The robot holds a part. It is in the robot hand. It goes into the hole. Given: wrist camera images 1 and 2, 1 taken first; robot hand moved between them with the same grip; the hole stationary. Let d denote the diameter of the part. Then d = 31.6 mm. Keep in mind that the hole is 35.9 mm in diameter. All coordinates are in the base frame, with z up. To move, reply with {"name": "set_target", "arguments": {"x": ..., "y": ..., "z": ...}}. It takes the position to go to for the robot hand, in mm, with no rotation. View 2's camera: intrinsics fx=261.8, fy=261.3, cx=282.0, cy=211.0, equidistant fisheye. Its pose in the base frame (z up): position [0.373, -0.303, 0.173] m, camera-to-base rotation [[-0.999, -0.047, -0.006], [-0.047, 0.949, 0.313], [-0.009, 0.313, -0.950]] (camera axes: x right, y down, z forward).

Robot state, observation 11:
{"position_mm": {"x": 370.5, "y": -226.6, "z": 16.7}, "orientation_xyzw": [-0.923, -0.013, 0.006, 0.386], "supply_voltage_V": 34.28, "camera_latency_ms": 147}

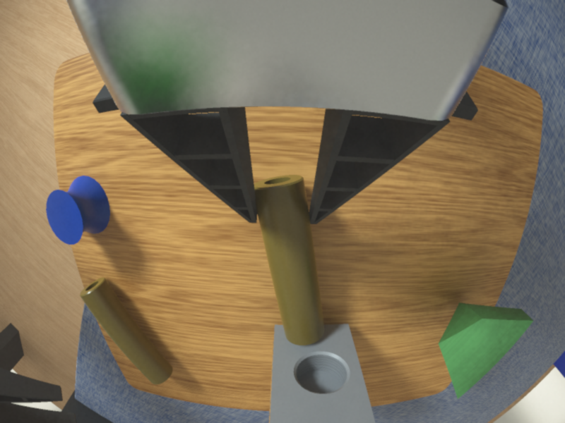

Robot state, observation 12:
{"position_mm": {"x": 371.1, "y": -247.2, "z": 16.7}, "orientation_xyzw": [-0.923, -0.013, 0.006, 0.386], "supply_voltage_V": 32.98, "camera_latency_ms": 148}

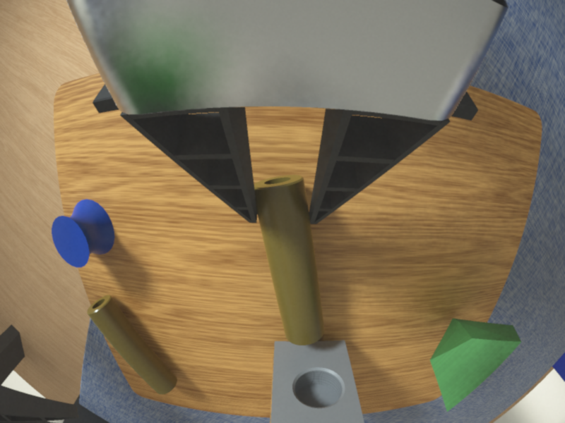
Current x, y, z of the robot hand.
{"x": 371.1, "y": -247.2, "z": 16.7}

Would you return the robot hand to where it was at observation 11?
{"name": "set_target", "arguments": {"x": 370.5, "y": -226.6, "z": 16.7}}

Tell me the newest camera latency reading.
148 ms
